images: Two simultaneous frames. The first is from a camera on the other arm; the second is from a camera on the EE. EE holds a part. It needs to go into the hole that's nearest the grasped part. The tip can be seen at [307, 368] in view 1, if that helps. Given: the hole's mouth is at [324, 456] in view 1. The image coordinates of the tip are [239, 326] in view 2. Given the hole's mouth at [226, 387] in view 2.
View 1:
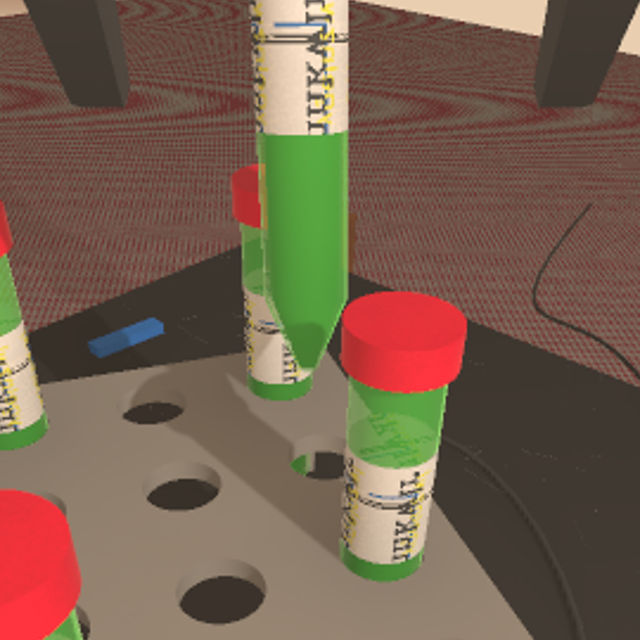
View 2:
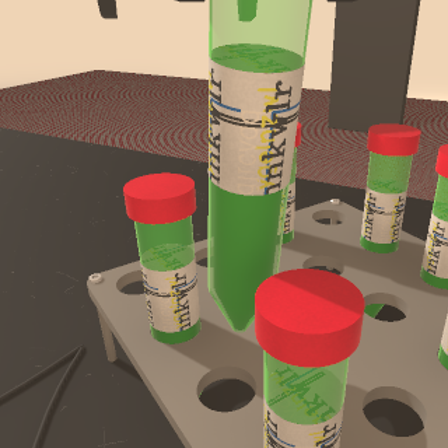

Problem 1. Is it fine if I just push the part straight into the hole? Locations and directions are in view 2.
Not yet. Tilt the part's back end 4° left and 9° farther from the camera, pivoting on its tip. Move the part 6.0 mm left and 0.7 mm farther from the camera. Then guide it straight in.

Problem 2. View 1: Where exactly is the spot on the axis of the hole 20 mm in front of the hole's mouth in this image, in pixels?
[326, 404]

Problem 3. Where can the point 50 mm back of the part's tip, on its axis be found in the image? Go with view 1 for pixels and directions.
[303, 189]

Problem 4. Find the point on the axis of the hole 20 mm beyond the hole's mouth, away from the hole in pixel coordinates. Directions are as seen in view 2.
[224, 350]

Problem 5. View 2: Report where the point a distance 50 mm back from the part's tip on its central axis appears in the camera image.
[246, 215]

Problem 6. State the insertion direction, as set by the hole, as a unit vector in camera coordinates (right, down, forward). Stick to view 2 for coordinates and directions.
[0.00, 0.88, 0.48]

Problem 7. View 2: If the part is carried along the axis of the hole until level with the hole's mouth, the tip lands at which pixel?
[241, 388]

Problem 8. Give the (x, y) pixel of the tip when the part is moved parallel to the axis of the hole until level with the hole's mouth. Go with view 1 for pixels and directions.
[306, 452]
